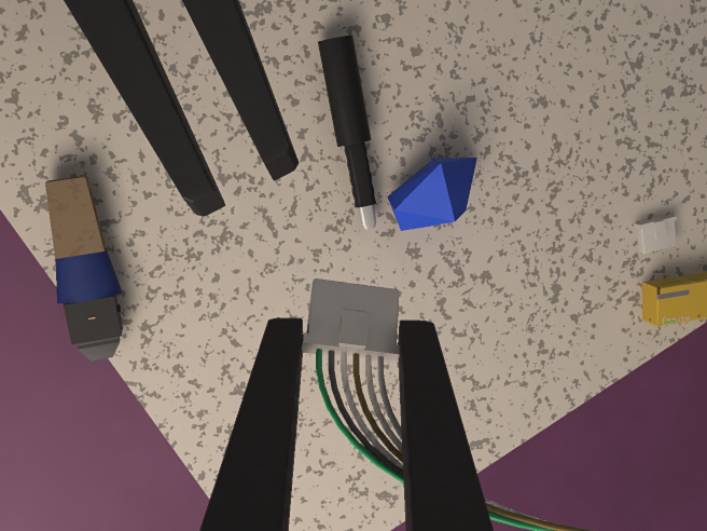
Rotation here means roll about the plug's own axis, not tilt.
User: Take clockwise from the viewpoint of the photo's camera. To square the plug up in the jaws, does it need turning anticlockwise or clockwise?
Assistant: Anticlockwise
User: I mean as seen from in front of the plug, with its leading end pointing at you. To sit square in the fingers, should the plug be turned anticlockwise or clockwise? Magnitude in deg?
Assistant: Clockwise, 8°
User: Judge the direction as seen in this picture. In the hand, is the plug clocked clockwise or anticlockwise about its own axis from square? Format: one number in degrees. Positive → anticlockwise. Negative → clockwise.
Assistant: -8
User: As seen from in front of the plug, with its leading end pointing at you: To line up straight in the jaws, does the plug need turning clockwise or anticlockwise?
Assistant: Clockwise
